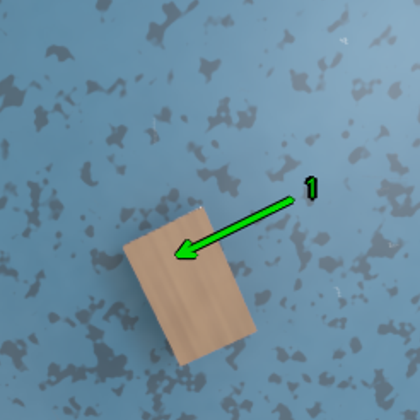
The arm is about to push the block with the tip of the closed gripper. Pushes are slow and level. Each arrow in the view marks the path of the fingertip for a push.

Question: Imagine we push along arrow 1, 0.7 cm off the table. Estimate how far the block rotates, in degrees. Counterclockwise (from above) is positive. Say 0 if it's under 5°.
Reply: 36

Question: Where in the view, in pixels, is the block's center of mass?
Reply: (188, 286)

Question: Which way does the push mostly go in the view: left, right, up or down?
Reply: left

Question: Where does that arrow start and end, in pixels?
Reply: From (290, 200) to (179, 255)
